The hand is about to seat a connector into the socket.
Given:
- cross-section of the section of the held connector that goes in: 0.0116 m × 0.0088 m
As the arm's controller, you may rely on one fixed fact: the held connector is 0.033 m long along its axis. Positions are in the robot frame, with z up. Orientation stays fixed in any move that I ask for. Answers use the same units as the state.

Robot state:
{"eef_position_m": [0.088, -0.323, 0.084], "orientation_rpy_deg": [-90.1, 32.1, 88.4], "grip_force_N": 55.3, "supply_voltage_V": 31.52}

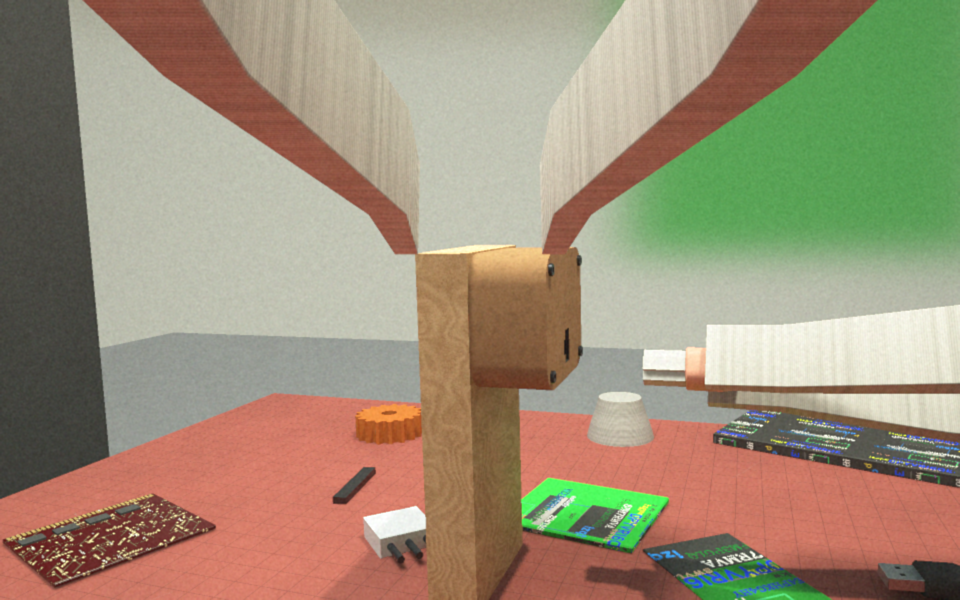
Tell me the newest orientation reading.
[-90.1, 32.1, 88.4]
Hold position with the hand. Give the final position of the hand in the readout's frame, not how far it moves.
[0.088, -0.323, 0.084]
